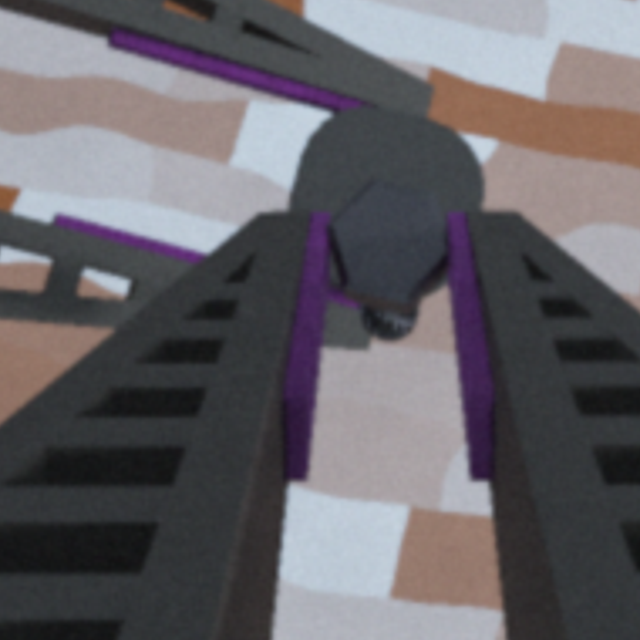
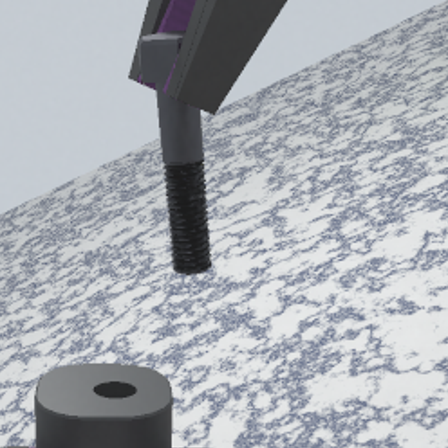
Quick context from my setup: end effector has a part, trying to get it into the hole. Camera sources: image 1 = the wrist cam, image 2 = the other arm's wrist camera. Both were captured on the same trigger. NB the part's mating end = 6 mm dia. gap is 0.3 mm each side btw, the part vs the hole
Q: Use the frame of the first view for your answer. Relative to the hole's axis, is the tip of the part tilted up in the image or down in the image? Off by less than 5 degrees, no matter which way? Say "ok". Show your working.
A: Tip at [389, 312]
30 mm back along its center line: [389, 247]
If it were straight, that would be at [415, 300]
The difference has a component of 52.7 px up in the image
At about 12.31 px/mm, that's 52.7 / 12.31 = 4.3 mm
Its back end leans asin(4.3 / 30) = 8° that way, so its tip points down in the image
=> Down

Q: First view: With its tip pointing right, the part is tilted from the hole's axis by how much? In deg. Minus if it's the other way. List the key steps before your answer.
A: Tip at [389, 312]
30 mm back along its center line: [389, 247]
If it were straight, that would be at [415, 300]
The difference has a component of 25.7 px left
At about 12.1 px/mm, that's 25.7 / 12.1 = 2.1 mm
Its back end leans asin(2.1 / 30) = 4° that way, so its tip points right
=> +4

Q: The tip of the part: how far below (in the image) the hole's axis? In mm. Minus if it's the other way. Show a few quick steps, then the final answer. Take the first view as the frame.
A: Tip at [389, 312], hole at [378, 213]
Gap along the axis ≈ 18.4 mm
Pushed straight in, it lands at [377, 318]
Its miss has a component of 104.8 px down in the image
Scale that way ≈ 9.05 px/mm
Offset = 104.8 / 9.05 = 11.6 mm
=> +11.6
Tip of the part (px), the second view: [191, 267]
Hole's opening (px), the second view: [115, 389]
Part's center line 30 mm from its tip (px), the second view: [175, 60]
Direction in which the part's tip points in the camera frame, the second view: [0.12, 0.91, 0.40]
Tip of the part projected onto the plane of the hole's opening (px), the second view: [187, 383]

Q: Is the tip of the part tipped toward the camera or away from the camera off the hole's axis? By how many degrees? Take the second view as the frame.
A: Away, 6 degrees
